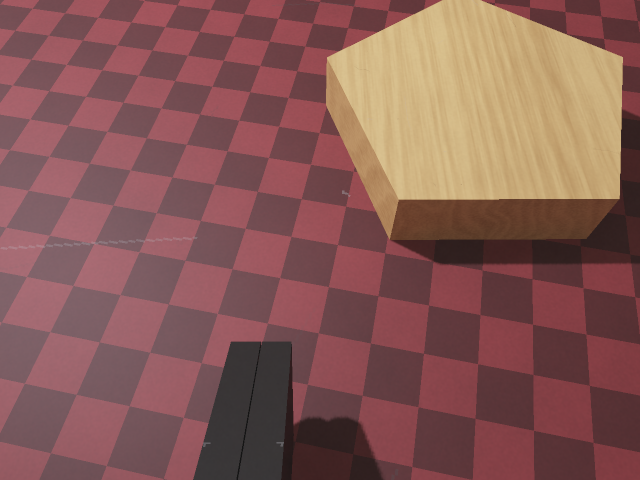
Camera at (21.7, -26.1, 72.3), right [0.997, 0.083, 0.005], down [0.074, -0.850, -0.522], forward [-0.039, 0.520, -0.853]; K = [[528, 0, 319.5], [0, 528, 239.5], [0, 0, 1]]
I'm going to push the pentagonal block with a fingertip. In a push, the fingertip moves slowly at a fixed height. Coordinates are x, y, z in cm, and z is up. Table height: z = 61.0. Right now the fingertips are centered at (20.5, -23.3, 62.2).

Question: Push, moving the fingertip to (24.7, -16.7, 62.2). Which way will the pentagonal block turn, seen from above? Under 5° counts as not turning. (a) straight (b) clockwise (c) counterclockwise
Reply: a
